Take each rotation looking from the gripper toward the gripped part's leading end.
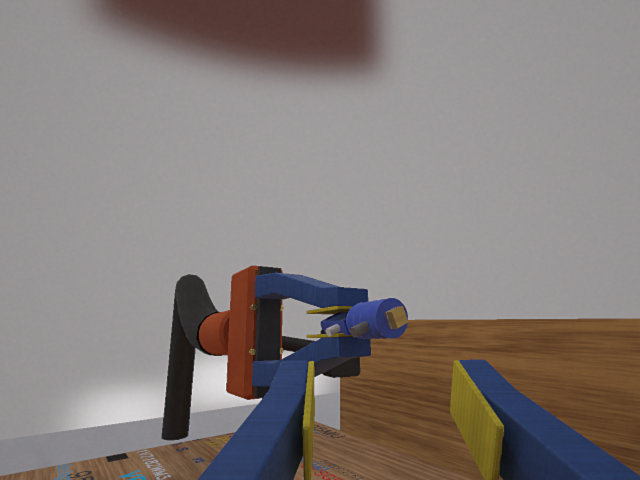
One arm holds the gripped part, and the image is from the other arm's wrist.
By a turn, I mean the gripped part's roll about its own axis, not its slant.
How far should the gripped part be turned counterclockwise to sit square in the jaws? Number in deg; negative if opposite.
21.4
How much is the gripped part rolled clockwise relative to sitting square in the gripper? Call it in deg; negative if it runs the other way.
21.4
